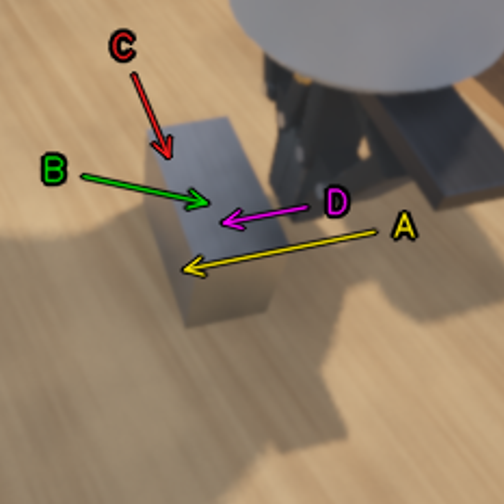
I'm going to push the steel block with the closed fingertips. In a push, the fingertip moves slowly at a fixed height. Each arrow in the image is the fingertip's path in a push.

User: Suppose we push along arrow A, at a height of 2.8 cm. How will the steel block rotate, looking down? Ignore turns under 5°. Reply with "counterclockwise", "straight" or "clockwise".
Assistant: clockwise
